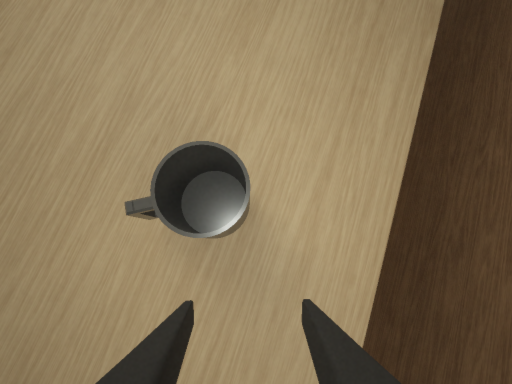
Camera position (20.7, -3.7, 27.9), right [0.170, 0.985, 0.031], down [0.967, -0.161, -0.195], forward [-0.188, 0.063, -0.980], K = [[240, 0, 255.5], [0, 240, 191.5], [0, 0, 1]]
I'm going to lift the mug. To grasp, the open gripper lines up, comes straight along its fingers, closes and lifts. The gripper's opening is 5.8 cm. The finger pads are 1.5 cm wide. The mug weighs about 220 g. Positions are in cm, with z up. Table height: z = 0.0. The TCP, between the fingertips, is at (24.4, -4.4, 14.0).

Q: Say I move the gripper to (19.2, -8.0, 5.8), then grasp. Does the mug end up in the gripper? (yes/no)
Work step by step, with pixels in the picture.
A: Open fingertips: (167, 231) and (231, 231)
Their height above the table: 5.8 cm
Way in: a finger hits the mug at (231, 227).
Answer: no

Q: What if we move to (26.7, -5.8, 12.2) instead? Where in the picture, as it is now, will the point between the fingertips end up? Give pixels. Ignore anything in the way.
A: (230, 348)

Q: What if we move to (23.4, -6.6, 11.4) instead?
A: (210, 289)

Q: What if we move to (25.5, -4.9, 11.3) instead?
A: (242, 319)

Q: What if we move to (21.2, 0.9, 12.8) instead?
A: (322, 234)
